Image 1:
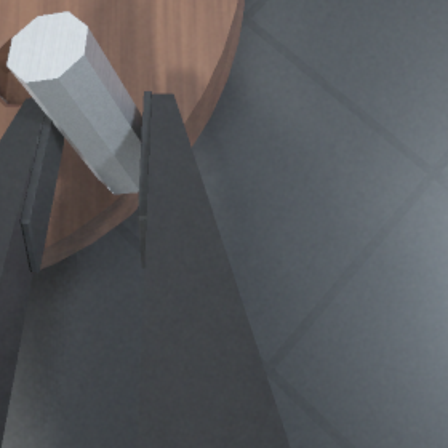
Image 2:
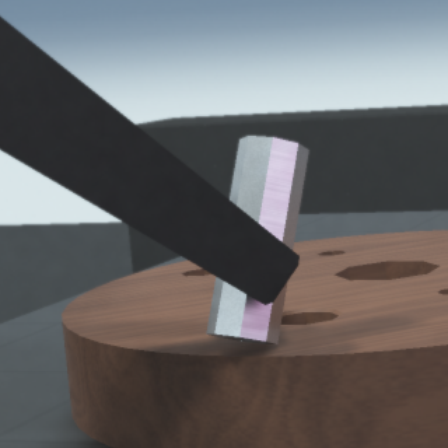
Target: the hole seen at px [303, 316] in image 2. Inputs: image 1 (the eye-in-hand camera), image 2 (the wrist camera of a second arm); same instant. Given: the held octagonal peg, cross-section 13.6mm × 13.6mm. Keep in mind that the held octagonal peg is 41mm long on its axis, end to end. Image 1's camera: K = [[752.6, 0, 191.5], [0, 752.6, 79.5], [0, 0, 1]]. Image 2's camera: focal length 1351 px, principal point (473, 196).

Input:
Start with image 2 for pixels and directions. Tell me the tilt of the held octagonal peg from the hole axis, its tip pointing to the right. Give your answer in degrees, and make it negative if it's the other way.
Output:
-14
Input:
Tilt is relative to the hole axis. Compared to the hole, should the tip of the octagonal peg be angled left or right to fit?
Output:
Right.
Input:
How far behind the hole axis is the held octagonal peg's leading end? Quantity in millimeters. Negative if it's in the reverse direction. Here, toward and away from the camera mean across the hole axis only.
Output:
-30.3
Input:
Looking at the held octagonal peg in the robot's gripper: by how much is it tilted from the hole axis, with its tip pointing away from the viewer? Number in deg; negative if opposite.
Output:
-16
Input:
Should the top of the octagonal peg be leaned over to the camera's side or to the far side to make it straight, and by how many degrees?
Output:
To the camera's side, 16 degrees.
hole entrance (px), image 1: (22, 69)
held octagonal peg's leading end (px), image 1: (129, 163)
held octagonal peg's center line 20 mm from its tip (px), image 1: (94, 113)
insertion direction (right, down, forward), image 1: [0.08, 0.28, 0.96]
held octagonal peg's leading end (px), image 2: (241, 339)
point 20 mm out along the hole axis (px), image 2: (296, 230)
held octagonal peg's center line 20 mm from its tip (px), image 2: (257, 244)
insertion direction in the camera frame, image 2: [0.07, 0.99, 0.13]
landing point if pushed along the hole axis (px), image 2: (243, 352)
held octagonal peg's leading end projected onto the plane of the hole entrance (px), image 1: (132, 165)
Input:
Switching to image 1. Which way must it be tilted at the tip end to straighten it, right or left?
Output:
left
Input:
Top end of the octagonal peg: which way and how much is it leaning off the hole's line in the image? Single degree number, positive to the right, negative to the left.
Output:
-11°
